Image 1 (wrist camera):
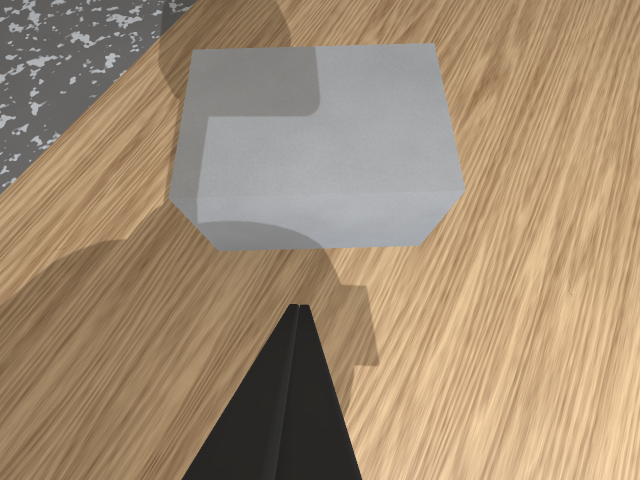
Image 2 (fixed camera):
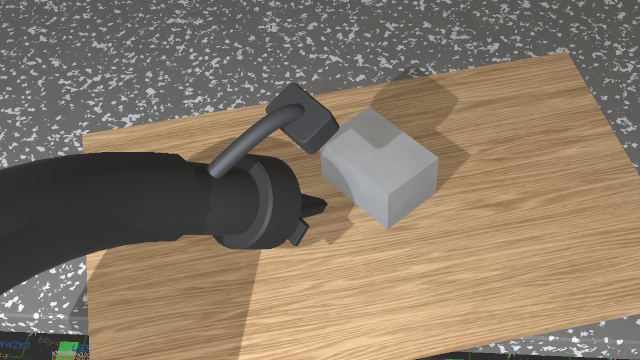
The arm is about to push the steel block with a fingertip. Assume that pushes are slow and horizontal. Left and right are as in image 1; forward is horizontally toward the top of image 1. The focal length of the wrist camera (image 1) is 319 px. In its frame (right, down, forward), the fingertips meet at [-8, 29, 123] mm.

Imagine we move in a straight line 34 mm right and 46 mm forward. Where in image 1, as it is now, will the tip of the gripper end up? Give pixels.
[380, 205]

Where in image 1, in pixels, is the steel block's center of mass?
[316, 156]

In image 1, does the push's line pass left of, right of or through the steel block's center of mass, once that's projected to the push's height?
Right of it

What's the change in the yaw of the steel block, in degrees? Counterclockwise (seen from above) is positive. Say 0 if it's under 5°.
20
